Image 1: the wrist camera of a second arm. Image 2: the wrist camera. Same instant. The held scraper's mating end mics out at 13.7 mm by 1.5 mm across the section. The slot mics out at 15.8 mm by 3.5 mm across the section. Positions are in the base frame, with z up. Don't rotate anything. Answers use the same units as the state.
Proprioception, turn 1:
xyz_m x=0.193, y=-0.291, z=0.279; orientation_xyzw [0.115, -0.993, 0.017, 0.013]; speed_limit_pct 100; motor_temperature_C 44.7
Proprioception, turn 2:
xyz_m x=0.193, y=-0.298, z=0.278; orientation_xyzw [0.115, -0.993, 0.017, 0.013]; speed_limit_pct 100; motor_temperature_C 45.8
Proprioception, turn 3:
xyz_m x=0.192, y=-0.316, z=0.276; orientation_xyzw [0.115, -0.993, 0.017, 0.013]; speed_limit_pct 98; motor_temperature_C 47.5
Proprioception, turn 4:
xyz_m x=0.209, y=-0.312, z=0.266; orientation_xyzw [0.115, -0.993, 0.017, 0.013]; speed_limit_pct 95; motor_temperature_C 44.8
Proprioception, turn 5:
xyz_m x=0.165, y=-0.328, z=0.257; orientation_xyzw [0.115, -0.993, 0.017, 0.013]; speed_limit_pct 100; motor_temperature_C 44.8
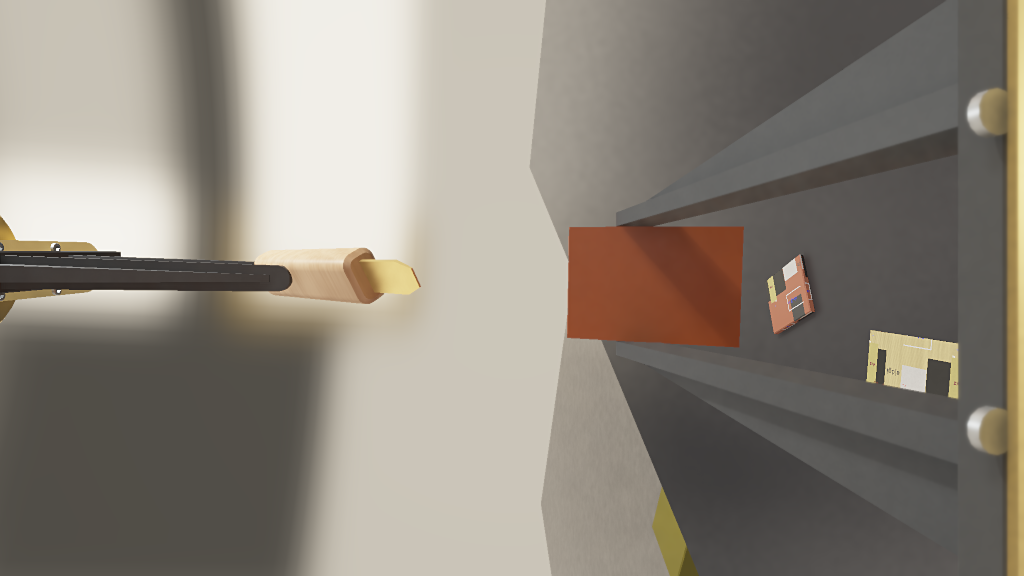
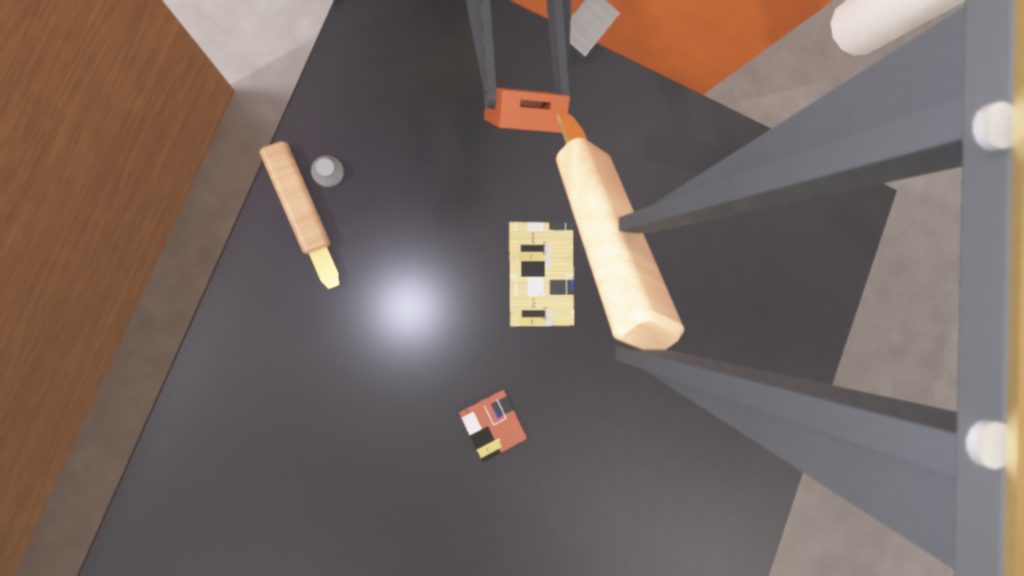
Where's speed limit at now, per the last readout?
100%
